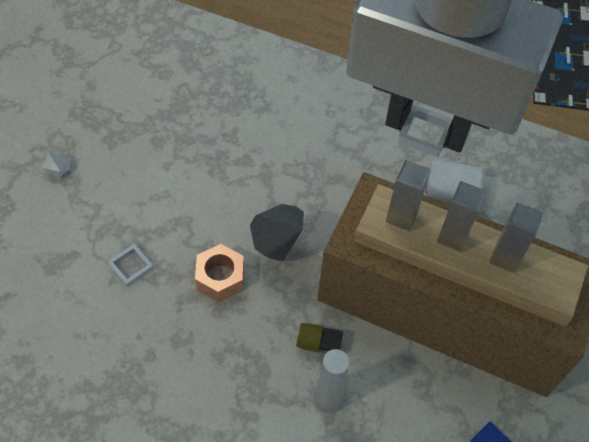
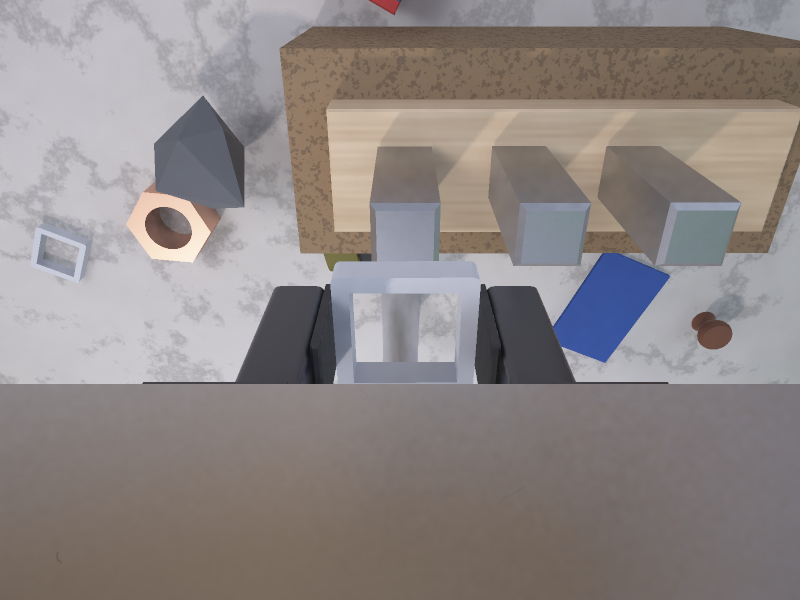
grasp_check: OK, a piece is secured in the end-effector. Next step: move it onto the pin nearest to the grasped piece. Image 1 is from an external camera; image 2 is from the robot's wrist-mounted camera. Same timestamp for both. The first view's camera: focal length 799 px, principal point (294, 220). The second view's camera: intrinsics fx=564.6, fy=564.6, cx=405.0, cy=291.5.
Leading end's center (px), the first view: (424, 134)
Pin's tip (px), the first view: (413, 173)
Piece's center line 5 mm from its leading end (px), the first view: (426, 129)
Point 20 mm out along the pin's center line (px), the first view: (418, 156)
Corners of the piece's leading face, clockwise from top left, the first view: (411, 111), (452, 126), (438, 158), (397, 142)
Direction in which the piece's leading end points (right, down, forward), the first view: [-0.03, 0.52, 0.86]
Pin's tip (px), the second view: (405, 238)
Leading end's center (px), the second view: (405, 320)
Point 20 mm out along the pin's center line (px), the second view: (405, 272)
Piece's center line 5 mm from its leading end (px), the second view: (405, 334)
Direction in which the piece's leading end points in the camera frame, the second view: [0.00, -0.50, 0.87]
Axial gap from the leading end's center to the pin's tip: 42.5 mm
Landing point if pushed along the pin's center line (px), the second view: (405, 234)
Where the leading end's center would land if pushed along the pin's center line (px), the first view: (414, 172)

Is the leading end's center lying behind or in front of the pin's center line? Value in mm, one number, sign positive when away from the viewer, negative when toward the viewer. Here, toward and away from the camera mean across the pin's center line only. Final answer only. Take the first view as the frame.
+0.9

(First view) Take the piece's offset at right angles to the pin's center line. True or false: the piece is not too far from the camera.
False

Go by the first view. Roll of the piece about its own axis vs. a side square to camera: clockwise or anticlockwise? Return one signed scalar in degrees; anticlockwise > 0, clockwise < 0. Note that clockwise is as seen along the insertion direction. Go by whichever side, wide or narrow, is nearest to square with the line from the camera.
-7

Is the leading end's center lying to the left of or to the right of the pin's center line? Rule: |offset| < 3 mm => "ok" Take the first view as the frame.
ok
